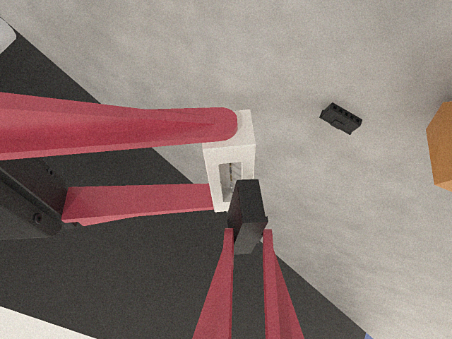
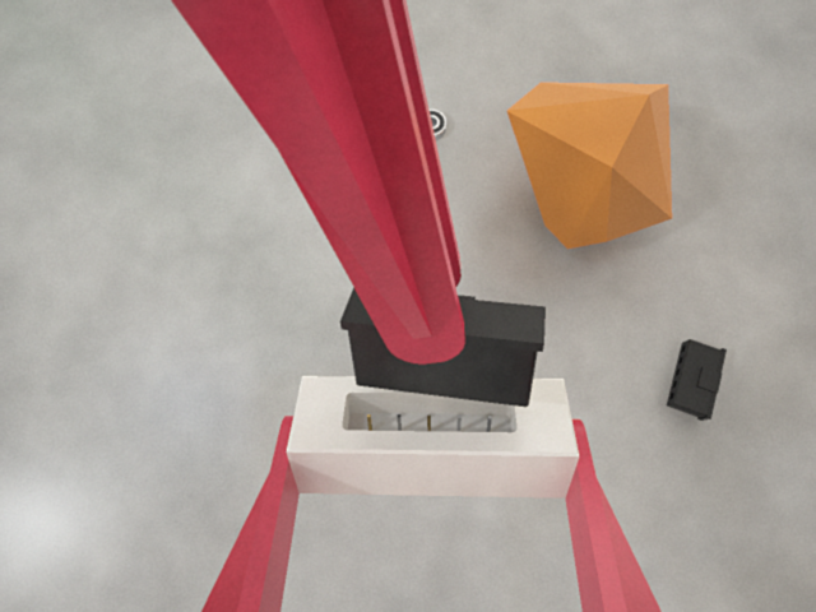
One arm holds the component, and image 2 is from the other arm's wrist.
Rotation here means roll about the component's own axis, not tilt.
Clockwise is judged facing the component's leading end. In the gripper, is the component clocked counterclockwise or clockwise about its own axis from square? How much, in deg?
Counterclockwise, 10°
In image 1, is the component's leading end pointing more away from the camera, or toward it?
Away
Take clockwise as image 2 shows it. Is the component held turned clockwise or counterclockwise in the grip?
Clockwise
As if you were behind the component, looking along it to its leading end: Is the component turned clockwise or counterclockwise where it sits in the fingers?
Clockwise
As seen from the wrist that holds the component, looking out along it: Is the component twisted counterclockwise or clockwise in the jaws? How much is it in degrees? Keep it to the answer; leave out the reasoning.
Clockwise, 10°
